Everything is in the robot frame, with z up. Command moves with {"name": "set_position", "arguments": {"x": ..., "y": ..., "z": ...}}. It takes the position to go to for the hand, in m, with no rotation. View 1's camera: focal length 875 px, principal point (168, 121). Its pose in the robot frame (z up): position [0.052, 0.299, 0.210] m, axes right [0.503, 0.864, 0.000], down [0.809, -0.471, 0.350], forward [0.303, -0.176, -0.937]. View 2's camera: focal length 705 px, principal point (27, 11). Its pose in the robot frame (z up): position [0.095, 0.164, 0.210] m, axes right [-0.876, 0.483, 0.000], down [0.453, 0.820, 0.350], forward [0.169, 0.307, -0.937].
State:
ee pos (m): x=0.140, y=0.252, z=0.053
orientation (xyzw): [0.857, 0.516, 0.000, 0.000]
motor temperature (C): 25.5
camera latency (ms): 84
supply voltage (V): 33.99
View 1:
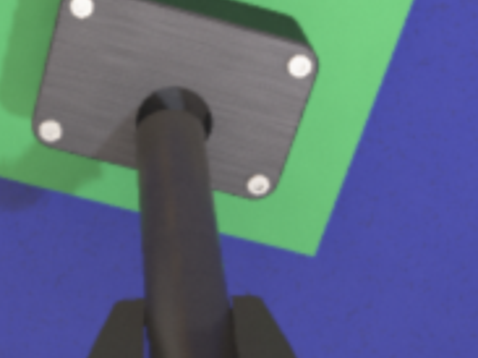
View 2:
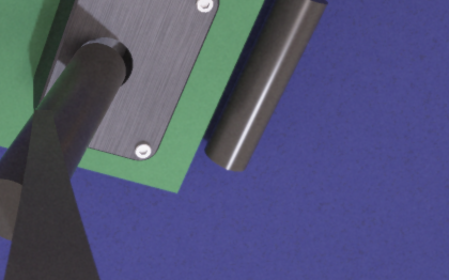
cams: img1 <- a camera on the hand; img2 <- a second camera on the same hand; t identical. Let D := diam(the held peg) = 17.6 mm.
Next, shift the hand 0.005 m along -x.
{"name": "set_position", "arguments": {"x": 0.135, "y": 0.252, "z": 0.053}}
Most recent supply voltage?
33.99 V
